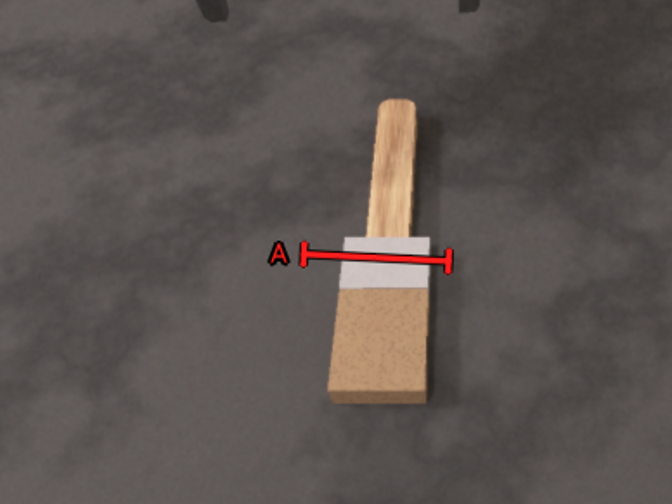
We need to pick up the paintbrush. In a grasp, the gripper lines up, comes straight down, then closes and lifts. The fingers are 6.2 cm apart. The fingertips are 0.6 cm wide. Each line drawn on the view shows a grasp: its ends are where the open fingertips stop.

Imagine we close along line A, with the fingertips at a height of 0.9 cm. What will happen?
It's held firmly, and lifts cleanly.
